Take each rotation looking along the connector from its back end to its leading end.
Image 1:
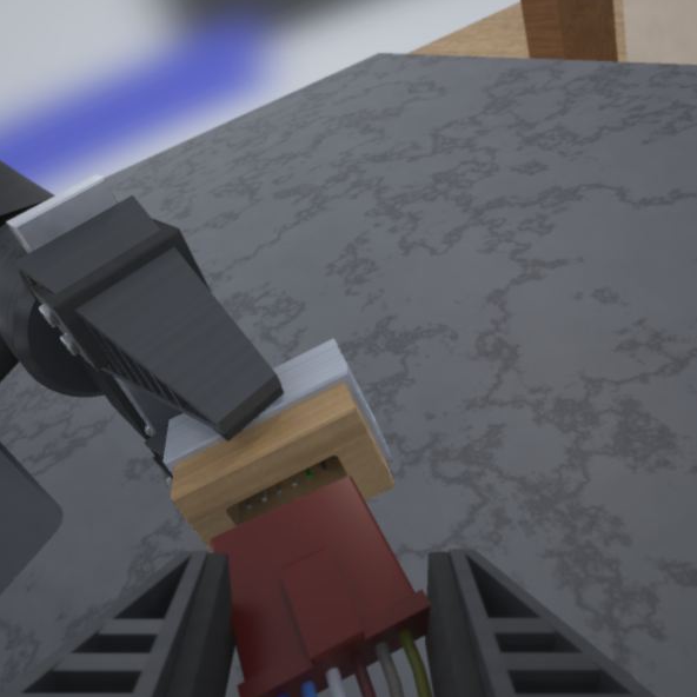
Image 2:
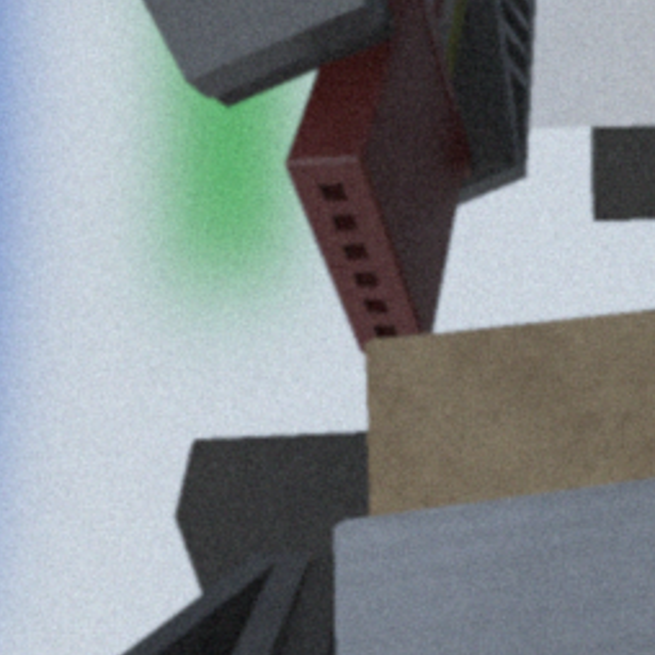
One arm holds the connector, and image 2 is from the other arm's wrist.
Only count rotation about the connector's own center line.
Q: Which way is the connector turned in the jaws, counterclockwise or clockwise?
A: Counterclockwise
